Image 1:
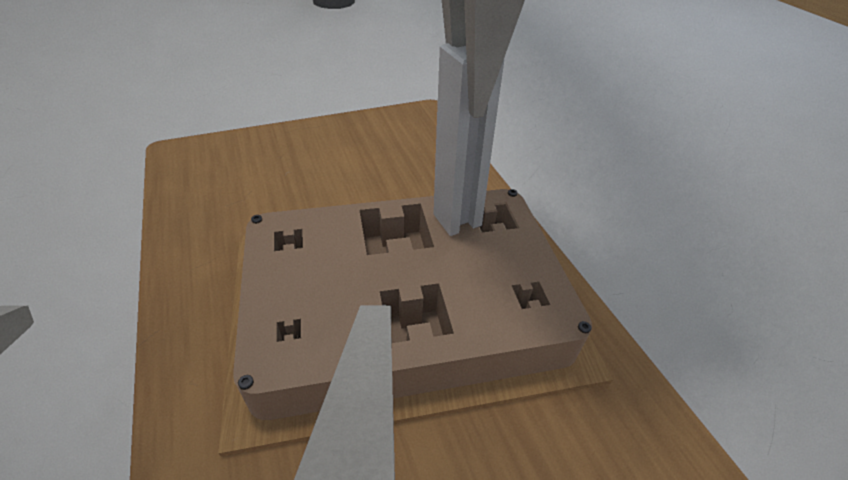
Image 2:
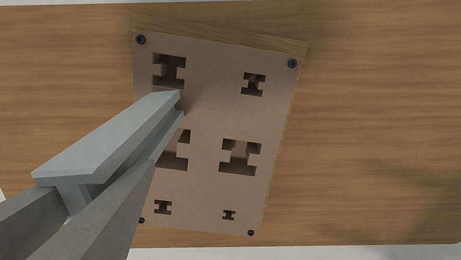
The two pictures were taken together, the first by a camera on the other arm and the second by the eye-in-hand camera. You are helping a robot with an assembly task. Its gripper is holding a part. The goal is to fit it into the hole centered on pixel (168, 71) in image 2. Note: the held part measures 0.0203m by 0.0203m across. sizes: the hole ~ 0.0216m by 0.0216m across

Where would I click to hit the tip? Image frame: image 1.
(457, 221)
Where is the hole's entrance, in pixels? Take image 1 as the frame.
(494, 216)
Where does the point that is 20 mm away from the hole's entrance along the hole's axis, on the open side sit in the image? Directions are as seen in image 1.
(499, 190)
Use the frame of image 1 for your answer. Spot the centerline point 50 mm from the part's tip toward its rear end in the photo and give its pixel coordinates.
(463, 146)
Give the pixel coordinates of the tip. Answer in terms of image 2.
(168, 104)
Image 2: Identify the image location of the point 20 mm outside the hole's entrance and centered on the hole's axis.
(159, 76)
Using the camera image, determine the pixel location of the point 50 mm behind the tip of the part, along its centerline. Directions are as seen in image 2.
(140, 133)
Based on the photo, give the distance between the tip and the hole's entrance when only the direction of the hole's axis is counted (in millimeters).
1 mm
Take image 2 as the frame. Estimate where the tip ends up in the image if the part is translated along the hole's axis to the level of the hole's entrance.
(168, 104)
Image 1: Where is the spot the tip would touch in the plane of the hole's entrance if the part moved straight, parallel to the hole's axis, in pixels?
(457, 222)
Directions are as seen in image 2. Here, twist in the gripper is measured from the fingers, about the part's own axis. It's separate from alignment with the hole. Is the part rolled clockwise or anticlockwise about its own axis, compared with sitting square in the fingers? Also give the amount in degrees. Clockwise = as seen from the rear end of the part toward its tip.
Anticlockwise, 6 degrees
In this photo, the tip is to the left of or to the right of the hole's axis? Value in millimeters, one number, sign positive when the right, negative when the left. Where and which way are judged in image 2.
-2
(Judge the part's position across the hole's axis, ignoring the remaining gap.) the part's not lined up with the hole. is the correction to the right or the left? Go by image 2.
to the right
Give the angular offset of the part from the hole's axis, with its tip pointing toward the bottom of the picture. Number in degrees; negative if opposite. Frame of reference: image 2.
-1
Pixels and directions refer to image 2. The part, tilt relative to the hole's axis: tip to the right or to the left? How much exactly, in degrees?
Right, 1 degree
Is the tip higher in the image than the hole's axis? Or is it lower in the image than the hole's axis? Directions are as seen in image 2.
Lower
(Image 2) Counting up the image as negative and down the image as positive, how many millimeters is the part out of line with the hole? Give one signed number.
+23 mm
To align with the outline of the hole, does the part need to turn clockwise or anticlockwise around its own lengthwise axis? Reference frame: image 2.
Clockwise
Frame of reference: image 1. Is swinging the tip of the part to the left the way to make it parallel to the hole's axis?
Yes
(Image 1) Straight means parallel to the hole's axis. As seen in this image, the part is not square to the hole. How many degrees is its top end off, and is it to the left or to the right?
2 degrees, to the left
